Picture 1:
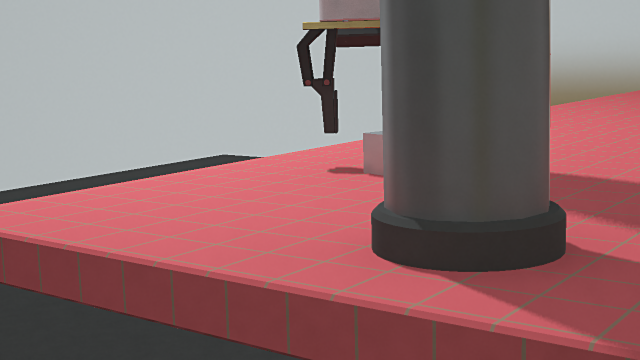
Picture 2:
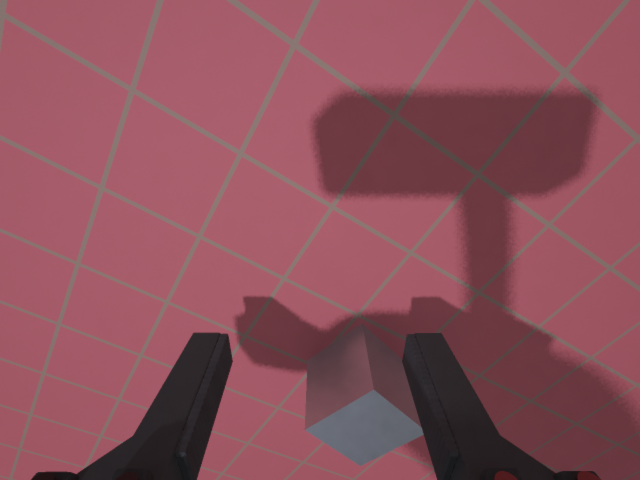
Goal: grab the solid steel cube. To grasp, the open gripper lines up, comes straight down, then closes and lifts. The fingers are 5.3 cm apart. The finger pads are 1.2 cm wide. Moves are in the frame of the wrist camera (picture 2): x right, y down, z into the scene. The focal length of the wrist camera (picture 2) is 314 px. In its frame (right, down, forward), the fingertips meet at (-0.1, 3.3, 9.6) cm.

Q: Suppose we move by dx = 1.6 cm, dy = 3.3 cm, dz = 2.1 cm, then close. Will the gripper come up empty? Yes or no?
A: No

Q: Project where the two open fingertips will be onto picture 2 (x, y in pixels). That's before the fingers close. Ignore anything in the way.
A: (288, 415) and (431, 415)

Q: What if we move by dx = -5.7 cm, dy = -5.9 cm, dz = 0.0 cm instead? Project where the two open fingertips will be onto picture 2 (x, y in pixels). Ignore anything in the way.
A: (43, 155) and (217, 155)

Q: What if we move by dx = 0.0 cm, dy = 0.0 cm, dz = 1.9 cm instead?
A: (245, 329) and (389, 329)

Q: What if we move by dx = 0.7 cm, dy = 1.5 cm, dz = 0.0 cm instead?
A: (255, 397) and (427, 397)

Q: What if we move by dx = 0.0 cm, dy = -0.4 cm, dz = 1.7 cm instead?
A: (244, 320) and (391, 321)

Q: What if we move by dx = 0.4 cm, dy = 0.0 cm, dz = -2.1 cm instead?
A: (224, 377) and (445, 377)
